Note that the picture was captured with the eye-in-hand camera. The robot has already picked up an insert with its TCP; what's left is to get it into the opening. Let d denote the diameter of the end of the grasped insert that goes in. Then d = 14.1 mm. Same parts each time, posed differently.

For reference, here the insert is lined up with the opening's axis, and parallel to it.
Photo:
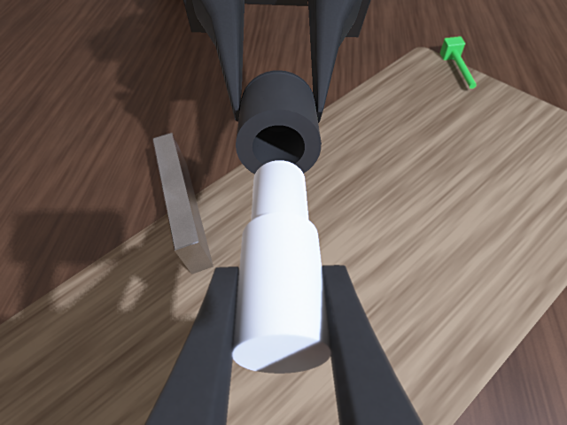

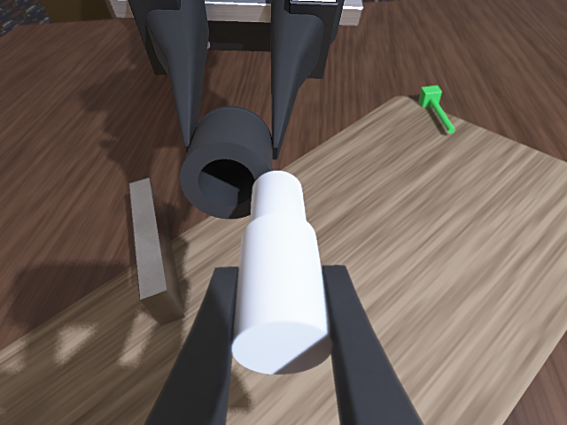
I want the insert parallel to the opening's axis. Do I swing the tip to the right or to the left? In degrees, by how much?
0°
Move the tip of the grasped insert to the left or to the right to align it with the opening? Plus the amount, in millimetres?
Left, 14.2 mm
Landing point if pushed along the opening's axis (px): (276, 187)

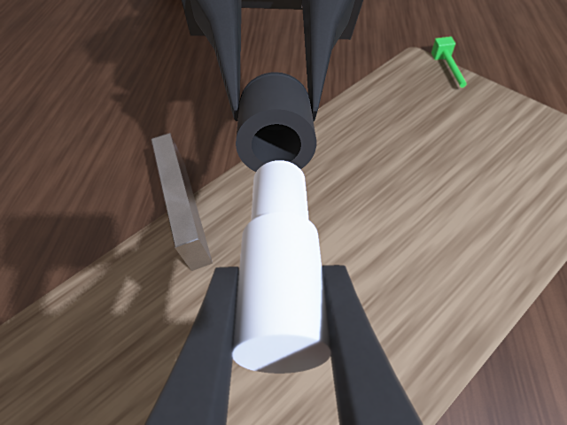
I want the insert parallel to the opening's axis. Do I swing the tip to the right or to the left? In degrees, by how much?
Left, 1°
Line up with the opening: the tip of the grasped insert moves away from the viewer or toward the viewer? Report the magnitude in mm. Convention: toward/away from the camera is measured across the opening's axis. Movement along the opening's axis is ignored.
Away, 3.2 mm
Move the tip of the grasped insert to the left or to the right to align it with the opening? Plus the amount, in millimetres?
Left, 0.4 mm
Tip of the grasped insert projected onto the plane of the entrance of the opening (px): (277, 137)

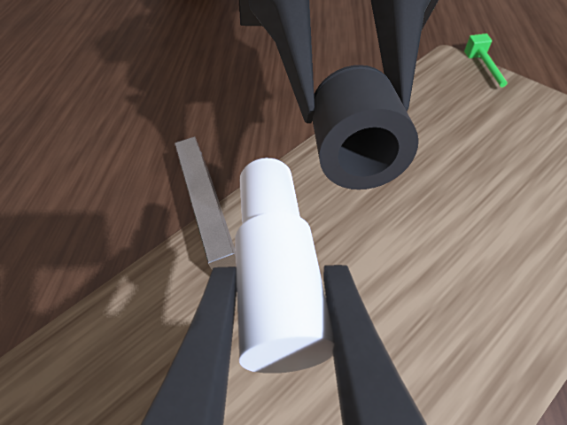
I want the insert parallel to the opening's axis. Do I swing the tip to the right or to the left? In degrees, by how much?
Right, 4°
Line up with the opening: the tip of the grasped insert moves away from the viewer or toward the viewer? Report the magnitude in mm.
Toward, 0.7 mm
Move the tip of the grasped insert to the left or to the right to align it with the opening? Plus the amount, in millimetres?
Right, 28.1 mm
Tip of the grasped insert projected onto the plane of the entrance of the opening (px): (265, 174)

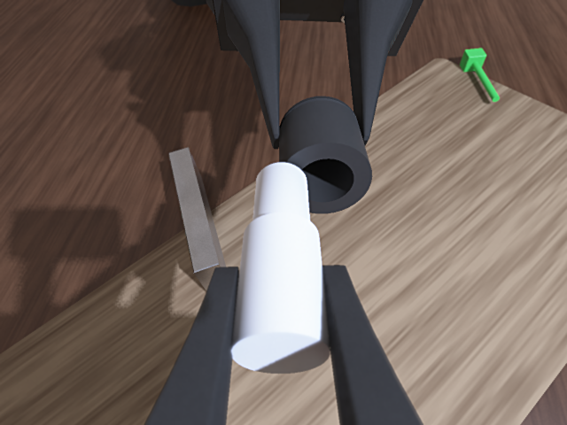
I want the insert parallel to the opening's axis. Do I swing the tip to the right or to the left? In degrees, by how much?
0°
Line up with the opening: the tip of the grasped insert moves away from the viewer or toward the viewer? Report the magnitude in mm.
Away, 2.0 mm
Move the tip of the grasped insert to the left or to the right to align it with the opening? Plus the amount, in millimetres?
Right, 12.2 mm
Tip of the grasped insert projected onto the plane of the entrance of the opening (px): (281, 179)

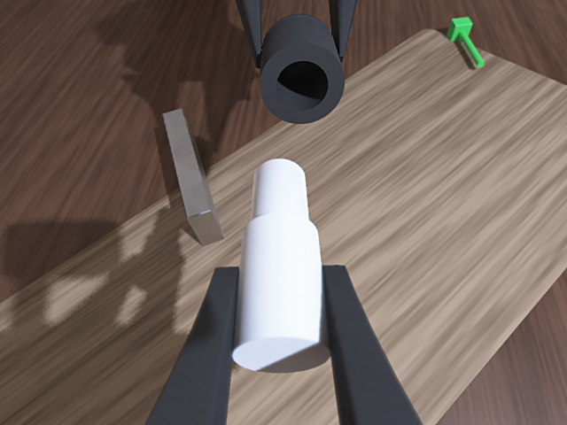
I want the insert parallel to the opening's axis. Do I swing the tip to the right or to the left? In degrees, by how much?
0°
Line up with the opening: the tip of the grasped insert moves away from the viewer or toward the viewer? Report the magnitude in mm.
Toward, 11.3 mm
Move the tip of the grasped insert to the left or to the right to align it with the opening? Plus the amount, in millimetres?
Right, 8.2 mm
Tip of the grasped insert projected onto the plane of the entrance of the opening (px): (278, 121)

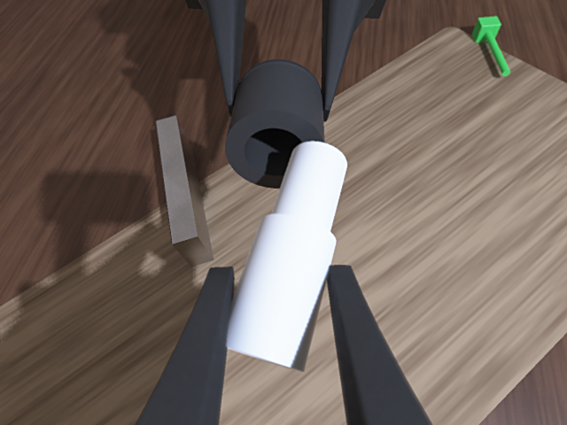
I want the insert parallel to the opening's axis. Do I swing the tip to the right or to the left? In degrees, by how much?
Left, 14°
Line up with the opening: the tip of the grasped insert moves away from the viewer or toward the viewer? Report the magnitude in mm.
Away, 1.2 mm
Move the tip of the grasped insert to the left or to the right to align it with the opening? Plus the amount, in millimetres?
Left, 11.5 mm
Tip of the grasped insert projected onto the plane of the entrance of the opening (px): (319, 150)

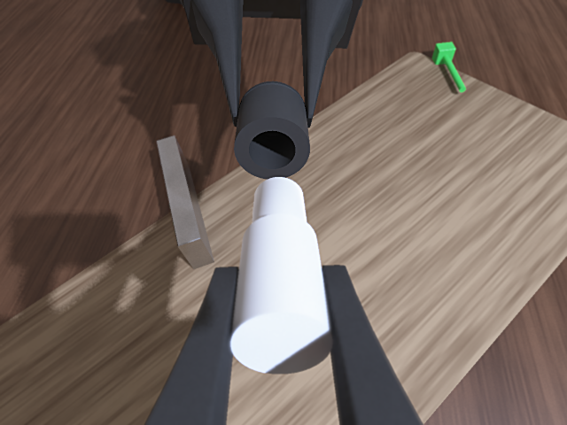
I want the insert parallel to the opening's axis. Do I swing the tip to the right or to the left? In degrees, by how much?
0°
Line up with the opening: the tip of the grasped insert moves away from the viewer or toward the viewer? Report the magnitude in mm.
Away, 2.5 mm
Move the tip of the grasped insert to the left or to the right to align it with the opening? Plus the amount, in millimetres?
Left, 1.9 mm
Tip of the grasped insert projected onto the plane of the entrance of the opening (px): (277, 144)
